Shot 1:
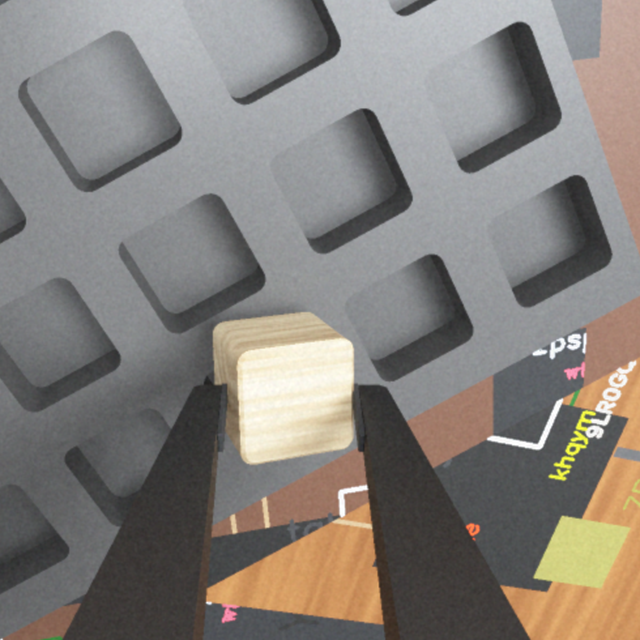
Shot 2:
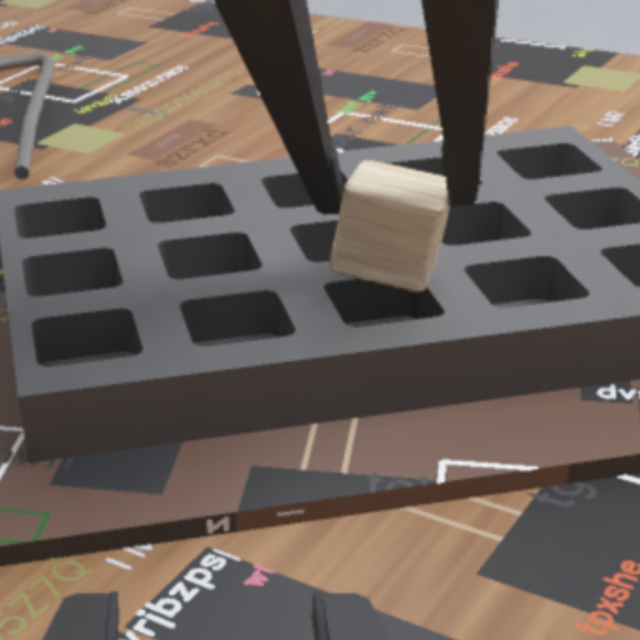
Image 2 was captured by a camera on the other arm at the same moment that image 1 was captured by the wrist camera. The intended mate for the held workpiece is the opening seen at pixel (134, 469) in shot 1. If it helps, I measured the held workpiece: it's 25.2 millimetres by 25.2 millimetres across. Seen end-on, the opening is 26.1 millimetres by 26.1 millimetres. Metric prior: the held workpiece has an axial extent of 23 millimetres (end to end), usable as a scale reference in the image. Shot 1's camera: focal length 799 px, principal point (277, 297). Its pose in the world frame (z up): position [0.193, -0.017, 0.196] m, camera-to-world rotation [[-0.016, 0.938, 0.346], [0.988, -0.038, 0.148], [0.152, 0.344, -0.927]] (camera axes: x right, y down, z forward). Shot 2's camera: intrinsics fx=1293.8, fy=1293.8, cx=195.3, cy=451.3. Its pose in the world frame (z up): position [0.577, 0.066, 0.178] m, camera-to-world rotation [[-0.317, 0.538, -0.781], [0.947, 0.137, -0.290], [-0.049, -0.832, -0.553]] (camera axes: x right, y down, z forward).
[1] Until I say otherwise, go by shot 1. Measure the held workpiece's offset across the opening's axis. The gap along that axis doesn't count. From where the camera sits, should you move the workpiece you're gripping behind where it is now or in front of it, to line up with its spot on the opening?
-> Behind
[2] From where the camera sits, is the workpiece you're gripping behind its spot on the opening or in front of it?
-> In front
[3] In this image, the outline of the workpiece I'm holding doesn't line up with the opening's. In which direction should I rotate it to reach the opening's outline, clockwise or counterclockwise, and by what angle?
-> Counterclockwise, 27°.
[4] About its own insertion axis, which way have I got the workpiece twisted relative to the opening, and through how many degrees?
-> Clockwise, through 27 degrees.
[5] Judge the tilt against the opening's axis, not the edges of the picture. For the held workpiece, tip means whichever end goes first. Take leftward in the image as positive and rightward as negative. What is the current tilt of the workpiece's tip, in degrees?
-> 10°
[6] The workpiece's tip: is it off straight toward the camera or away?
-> Away, by 5°.
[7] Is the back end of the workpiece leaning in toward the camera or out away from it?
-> toward
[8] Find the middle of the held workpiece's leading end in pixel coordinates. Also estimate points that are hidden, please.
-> (266, 367)
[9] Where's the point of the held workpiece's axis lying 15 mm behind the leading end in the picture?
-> (286, 389)
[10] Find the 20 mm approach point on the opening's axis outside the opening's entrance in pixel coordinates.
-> (133, 518)
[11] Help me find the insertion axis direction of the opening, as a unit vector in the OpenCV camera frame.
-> [-0.15, -0.34, 0.93]
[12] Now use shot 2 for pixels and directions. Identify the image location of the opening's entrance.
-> (236, 317)
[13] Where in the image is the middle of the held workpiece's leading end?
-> (383, 266)
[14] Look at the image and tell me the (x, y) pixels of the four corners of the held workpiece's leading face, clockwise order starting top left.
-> (348, 240), (433, 261), (420, 293), (330, 271)
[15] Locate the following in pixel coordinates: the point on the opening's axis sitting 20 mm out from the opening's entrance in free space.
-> (233, 244)
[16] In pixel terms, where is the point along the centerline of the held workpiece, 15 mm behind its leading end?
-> (395, 211)
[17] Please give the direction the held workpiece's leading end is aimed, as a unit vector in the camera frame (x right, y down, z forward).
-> [-0.13, 0.85, 0.52]
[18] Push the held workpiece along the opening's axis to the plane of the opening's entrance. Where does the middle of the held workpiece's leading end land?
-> (382, 281)
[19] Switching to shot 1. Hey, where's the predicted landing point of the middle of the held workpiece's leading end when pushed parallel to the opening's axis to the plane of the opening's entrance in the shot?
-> (263, 359)
